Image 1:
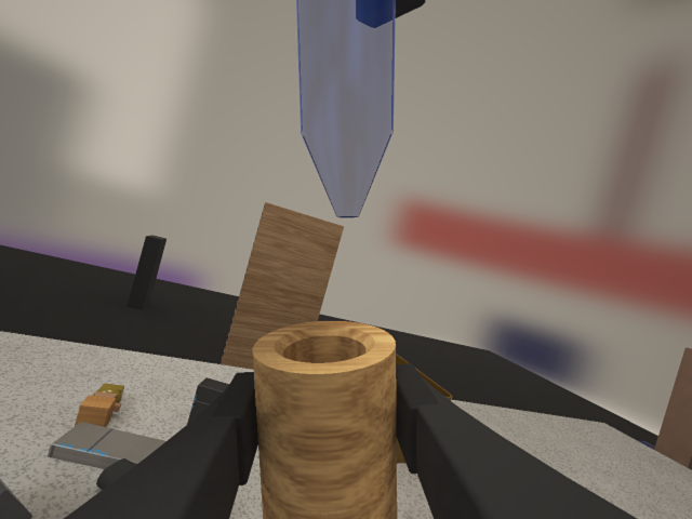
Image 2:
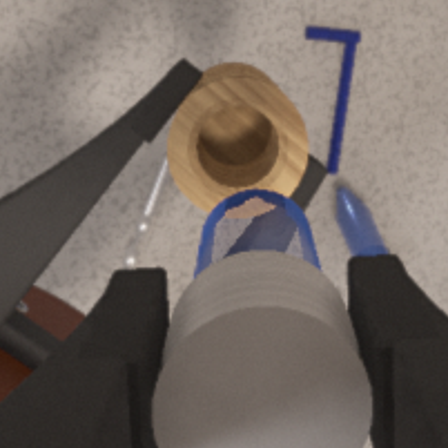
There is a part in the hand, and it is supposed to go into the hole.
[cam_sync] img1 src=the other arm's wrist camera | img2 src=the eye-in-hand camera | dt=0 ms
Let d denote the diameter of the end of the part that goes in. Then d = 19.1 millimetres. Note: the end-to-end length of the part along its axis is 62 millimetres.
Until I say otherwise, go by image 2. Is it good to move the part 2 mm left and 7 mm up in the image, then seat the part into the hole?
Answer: Not yet. Tilt the part's rear end 2° right and 4° up in the image, pivoting on its leading end. Then make that move, and guide it straight in.
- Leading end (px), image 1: (347, 217)
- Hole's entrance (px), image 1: (324, 341)
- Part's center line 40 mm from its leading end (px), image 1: (345, 10)
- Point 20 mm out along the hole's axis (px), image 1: (321, 258)
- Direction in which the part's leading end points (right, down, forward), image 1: [0.01, 0.98, 0.19]
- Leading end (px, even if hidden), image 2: (255, 209)
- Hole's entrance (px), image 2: (238, 148)
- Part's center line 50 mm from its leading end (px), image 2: (260, 348)
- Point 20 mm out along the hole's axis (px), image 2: (240, 166)
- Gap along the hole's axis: 29 mm
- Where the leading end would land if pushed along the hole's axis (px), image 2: (248, 175)
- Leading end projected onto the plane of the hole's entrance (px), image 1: (351, 346)
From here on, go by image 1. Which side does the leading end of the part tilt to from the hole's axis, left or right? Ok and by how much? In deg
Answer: Left, 1°
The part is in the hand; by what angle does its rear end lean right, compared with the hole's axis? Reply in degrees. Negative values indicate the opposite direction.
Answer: 1
